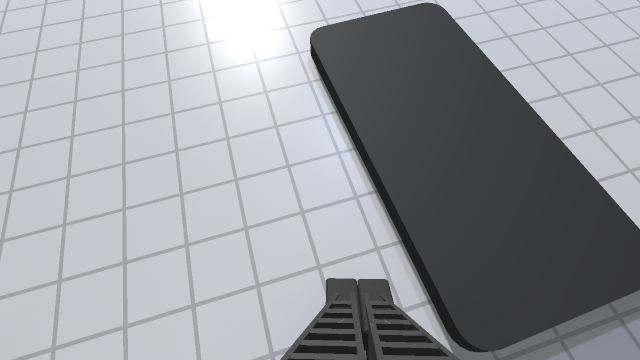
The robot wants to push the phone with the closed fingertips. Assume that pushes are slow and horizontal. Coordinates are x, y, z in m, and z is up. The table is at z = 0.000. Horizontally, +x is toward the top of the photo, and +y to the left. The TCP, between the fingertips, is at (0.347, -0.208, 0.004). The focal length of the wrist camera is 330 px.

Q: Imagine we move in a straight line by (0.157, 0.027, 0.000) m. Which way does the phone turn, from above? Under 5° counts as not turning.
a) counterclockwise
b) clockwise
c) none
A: c

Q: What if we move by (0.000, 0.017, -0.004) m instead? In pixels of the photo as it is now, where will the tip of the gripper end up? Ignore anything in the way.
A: (304, 289)
